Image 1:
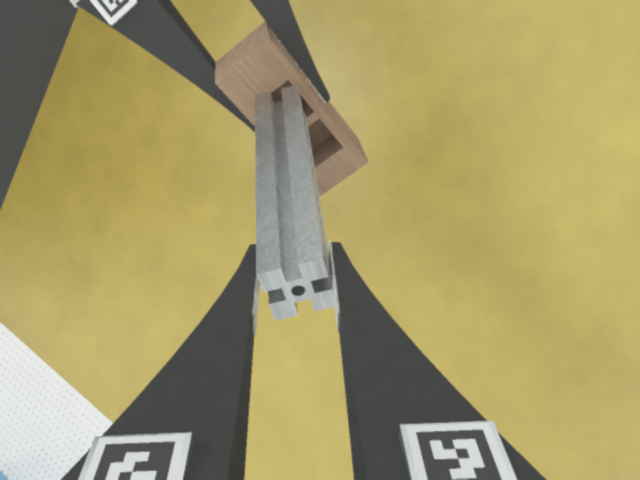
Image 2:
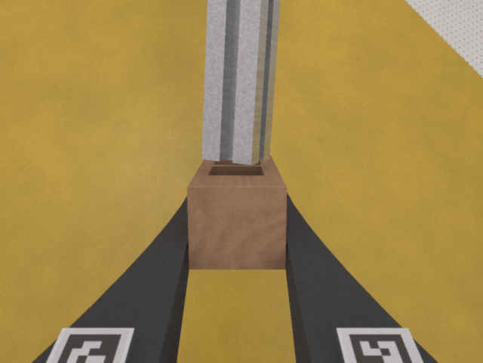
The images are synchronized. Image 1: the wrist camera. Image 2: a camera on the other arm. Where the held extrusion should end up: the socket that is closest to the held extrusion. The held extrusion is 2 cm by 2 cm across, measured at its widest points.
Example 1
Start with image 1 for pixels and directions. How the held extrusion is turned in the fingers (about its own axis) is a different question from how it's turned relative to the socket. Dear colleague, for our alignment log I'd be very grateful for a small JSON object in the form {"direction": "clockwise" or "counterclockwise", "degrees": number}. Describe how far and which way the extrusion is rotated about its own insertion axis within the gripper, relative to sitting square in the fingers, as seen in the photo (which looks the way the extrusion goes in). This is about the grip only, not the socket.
{"direction": "counterclockwise", "degrees": 13}
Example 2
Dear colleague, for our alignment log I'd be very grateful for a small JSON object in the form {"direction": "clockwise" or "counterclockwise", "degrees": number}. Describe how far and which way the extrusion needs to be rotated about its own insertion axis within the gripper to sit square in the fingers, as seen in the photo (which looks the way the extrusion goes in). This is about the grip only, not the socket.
{"direction": "clockwise", "degrees": 13}
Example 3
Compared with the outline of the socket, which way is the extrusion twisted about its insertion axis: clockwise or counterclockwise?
It's twisted clockwise.
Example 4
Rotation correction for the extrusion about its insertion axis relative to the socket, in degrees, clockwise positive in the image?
-23
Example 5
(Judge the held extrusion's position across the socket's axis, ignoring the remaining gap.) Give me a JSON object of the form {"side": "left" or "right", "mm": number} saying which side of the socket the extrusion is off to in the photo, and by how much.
{"side": "left", "mm": 1.4}
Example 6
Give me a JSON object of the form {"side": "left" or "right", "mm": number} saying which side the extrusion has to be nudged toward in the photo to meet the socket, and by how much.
{"side": "right", "mm": 1.4}
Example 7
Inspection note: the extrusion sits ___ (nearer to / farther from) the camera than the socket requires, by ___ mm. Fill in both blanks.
Nearer to, 2.3 mm
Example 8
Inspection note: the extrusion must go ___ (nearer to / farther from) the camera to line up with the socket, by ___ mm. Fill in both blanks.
Farther from, 2.3 mm
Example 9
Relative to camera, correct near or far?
Far
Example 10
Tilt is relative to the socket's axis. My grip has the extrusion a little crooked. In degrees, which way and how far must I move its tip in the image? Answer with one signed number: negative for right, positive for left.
3°
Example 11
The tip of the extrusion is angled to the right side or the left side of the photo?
It is angled to the right side.
